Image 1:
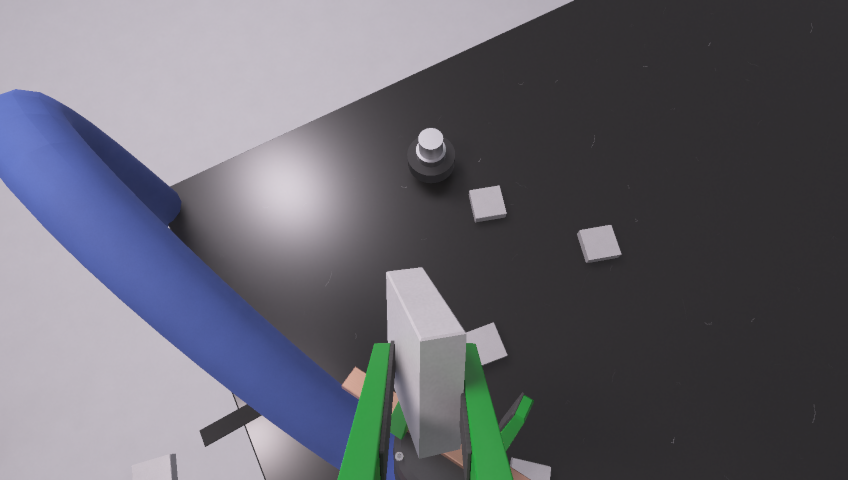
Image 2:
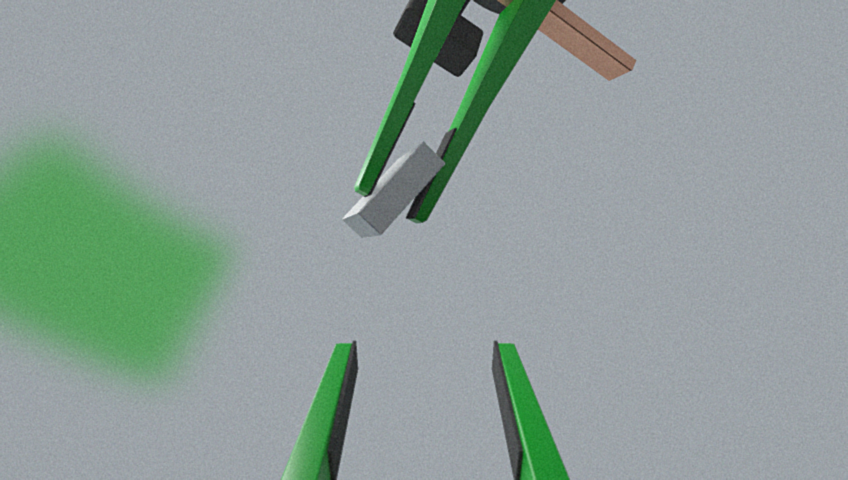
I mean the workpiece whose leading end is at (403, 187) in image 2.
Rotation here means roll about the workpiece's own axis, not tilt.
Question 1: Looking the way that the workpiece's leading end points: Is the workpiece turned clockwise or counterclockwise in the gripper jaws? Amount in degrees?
17° counterclockwise
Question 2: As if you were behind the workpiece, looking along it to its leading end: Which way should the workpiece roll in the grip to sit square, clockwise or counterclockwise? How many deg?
17° clockwise
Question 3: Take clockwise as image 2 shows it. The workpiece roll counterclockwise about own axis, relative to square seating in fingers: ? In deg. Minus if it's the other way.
-17
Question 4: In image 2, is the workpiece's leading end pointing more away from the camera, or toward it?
Toward
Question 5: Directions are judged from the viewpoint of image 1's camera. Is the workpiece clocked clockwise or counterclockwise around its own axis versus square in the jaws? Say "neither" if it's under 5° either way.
Counterclockwise
